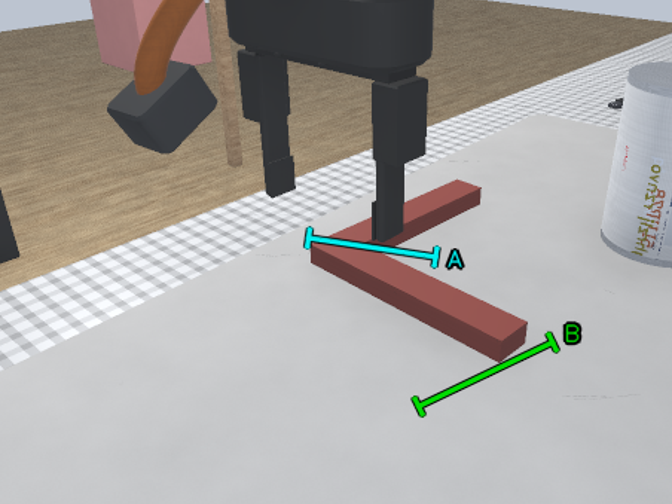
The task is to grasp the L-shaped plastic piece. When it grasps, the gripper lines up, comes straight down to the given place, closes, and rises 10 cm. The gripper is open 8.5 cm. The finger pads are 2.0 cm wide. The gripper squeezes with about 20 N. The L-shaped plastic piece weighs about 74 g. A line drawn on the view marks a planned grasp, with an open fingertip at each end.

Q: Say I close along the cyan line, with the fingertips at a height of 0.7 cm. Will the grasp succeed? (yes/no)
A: yes
